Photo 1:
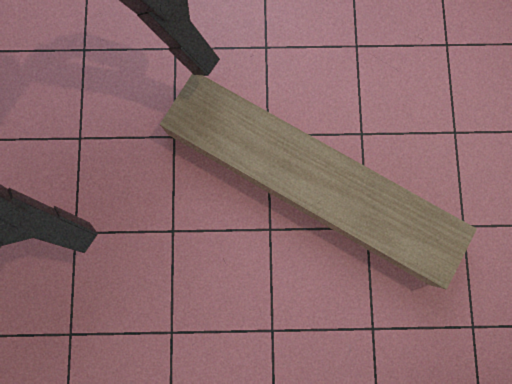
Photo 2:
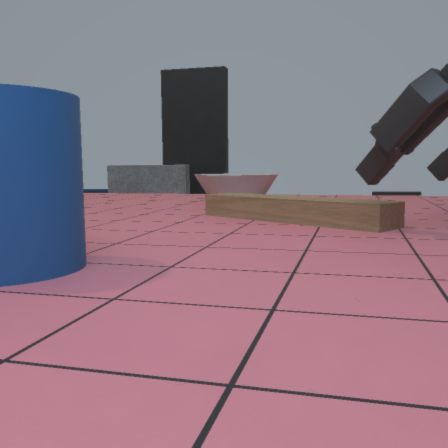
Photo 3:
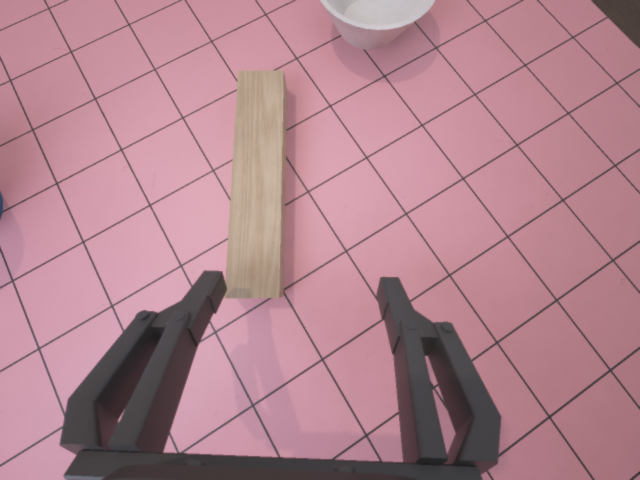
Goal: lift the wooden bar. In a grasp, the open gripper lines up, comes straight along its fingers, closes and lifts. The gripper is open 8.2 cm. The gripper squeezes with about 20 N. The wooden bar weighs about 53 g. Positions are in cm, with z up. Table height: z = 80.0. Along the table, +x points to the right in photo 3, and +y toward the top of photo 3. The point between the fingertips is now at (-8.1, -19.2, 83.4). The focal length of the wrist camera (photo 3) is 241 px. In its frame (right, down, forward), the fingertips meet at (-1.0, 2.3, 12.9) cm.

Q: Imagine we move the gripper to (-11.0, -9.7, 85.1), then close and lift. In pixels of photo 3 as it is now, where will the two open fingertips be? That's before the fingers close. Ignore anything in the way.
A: (169, 100) and (322, 105)

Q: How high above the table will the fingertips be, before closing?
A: 5.1 cm

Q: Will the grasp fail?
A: Yes.
